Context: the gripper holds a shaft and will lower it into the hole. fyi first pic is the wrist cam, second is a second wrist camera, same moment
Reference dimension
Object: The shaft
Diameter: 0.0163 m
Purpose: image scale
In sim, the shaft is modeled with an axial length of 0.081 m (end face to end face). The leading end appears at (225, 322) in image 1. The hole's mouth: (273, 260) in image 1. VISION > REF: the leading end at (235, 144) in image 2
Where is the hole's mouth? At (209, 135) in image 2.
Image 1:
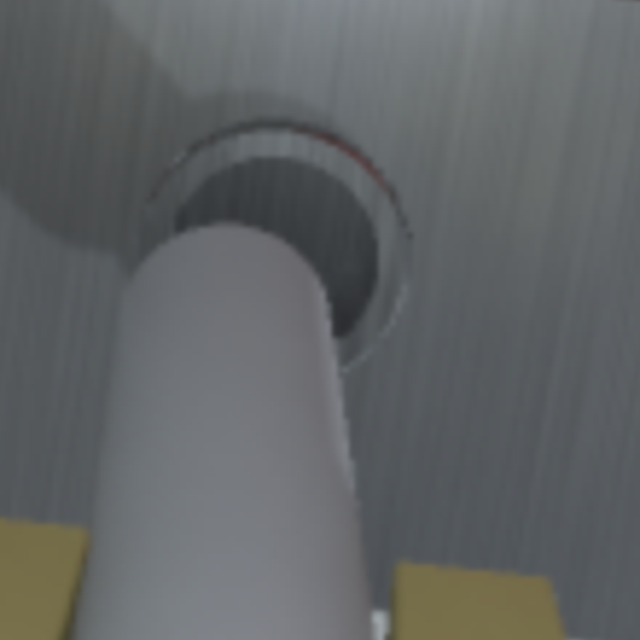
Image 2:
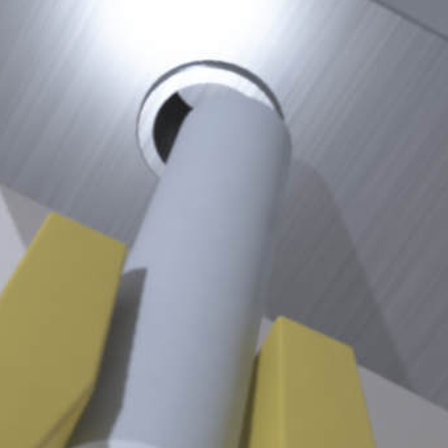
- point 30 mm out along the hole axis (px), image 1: (255, 369)
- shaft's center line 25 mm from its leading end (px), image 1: (224, 431)
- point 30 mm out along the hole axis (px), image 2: (189, 236)
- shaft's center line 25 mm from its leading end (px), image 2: (212, 224)
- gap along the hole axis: 6.9 mm
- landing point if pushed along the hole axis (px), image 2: (238, 124)
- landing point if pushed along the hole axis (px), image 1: (230, 298)
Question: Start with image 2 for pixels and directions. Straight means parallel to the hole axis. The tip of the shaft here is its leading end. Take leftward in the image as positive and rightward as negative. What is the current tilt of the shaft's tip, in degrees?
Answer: -3°
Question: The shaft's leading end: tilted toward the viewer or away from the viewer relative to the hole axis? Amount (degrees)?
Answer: away, 2 degrees
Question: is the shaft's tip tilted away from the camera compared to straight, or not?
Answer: yes
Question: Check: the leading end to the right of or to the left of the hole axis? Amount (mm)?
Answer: right, 4.0 mm
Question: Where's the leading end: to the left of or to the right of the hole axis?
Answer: right
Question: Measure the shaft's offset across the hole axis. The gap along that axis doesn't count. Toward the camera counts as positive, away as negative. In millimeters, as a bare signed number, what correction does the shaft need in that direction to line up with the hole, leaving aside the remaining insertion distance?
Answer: -2.5
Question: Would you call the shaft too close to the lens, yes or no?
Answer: Yes
